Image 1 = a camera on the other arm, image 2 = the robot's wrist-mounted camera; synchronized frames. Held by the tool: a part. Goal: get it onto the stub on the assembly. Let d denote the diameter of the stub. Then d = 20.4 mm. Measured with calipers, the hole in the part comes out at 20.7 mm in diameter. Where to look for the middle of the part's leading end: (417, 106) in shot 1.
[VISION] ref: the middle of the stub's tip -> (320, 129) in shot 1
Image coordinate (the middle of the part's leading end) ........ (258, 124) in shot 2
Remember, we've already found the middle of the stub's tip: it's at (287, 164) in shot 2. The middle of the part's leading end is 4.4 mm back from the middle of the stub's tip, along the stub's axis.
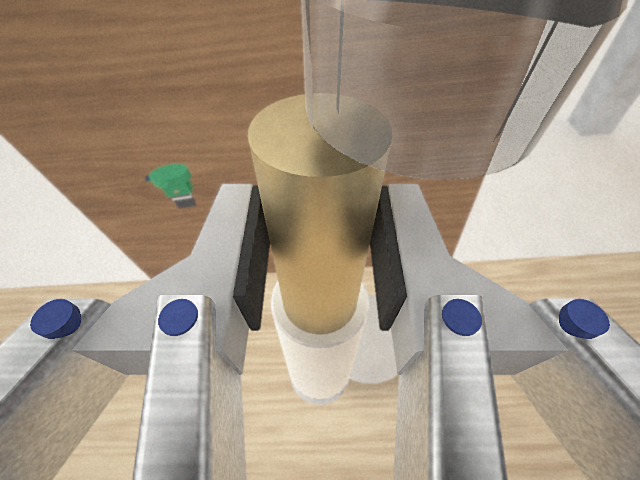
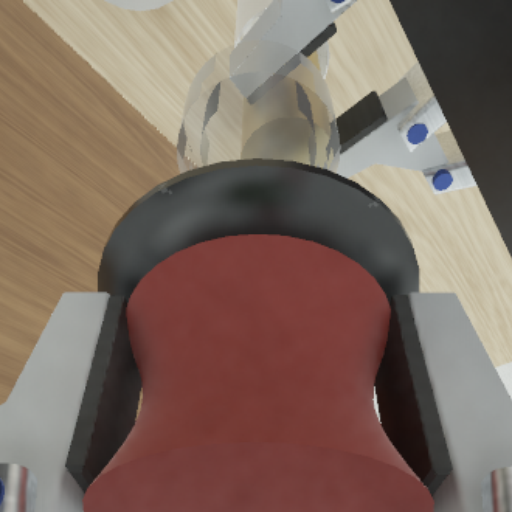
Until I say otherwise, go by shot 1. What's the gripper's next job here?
Move the part 12.5 mm left. Then push it straight on.
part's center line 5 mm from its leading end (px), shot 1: (428, 64)
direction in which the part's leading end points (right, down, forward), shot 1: [0.00, 0.61, 0.79]
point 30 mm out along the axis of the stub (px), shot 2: (293, 257)
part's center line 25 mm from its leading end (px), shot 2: (258, 201)
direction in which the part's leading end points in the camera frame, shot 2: [0.01, -0.80, 0.60]
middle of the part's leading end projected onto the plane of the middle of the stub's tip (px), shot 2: (258, 113)
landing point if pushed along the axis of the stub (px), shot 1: (409, 136)
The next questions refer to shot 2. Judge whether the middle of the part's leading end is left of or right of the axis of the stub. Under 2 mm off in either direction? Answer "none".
left
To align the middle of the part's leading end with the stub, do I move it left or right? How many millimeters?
5.6 mm right
